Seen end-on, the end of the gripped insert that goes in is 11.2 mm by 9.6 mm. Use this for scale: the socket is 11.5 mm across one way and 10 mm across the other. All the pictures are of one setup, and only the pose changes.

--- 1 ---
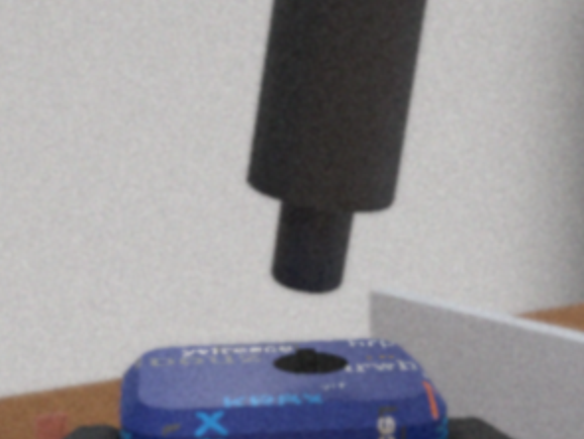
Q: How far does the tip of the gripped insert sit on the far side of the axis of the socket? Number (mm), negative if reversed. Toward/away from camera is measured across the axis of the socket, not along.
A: 4.1
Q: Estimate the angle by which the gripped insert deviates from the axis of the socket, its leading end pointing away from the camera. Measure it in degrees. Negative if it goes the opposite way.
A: 10
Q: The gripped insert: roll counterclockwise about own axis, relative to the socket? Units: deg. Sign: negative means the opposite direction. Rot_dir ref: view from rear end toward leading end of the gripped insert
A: -15
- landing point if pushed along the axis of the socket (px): (306, 353)

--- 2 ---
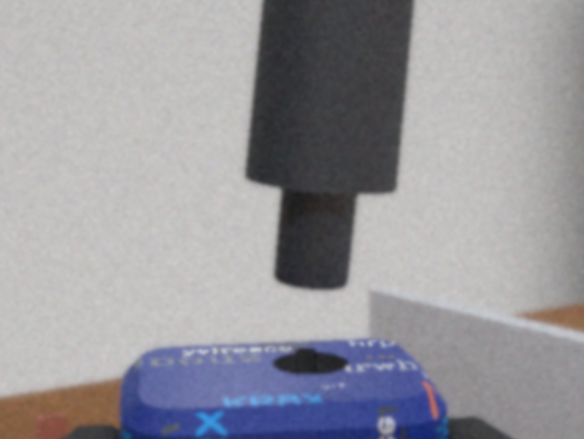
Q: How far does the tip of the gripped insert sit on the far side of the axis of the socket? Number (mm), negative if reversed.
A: -0.1
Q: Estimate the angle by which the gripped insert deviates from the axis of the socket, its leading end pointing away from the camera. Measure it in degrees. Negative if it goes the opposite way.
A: -1
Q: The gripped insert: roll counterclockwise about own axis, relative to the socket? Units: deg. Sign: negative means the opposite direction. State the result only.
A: 2
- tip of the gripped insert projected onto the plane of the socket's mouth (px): (310, 363)

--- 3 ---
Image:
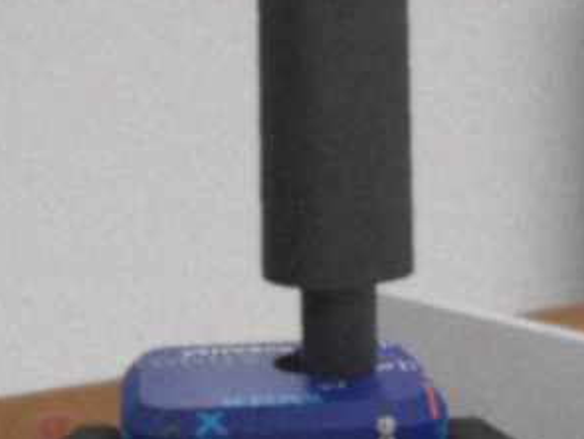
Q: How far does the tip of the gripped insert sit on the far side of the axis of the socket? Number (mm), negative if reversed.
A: -3.2
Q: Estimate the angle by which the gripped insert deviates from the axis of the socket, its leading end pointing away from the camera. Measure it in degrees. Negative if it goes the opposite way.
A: 0
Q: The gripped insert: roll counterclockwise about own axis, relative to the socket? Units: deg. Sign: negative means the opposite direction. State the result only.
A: 11
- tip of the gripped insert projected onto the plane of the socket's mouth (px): (339, 370)

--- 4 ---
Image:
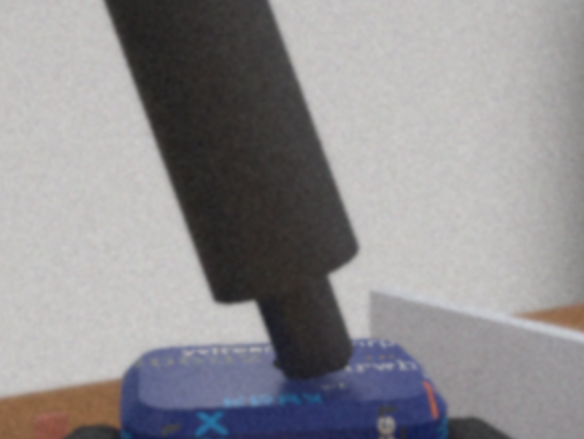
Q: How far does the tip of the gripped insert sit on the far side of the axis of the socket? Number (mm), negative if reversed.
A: -5.7
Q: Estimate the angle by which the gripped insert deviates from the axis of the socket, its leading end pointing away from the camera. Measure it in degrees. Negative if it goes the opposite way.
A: 4
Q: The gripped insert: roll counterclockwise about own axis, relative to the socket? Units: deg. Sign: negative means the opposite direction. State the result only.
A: -10
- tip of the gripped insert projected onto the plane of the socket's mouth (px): (318, 377)
